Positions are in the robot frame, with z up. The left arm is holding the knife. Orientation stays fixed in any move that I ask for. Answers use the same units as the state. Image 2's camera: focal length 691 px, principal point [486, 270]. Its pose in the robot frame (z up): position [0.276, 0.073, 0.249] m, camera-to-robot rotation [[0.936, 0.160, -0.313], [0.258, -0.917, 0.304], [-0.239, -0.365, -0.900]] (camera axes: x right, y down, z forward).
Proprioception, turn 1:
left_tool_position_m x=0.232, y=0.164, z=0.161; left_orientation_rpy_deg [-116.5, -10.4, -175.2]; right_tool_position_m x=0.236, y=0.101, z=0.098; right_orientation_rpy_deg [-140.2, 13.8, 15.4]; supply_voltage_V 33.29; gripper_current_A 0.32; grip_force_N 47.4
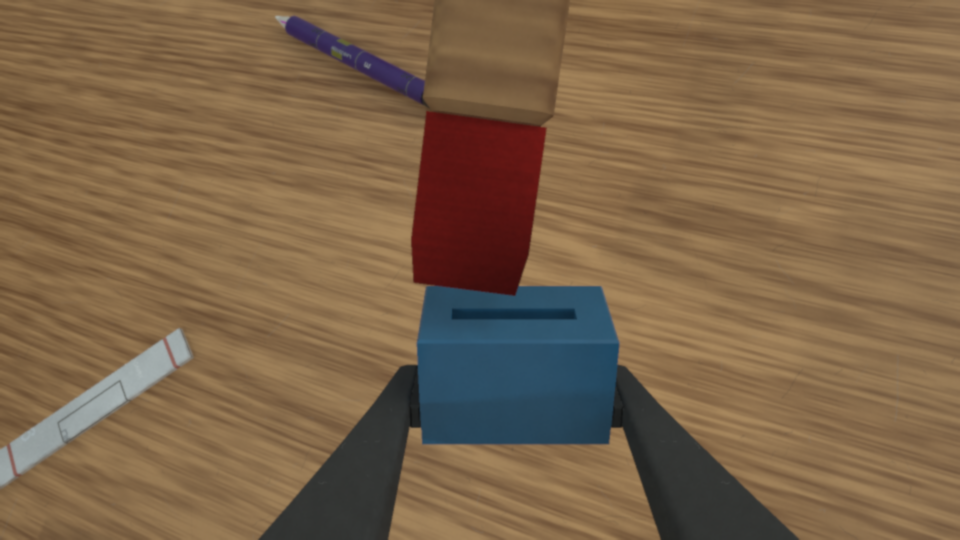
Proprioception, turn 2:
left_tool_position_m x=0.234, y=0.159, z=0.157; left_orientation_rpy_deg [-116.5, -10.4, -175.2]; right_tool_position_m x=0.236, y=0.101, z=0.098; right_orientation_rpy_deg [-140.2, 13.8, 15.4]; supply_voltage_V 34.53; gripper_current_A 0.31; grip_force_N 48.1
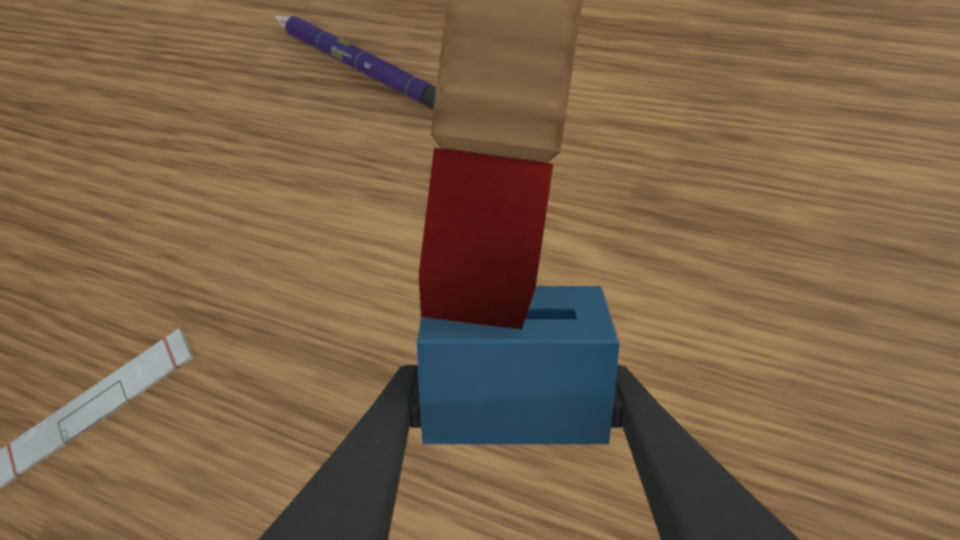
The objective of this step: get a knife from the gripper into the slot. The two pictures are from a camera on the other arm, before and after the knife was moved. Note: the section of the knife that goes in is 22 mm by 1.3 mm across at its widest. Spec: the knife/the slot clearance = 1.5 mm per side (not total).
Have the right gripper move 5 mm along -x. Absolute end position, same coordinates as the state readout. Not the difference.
x=0.231, y=0.101, z=0.098
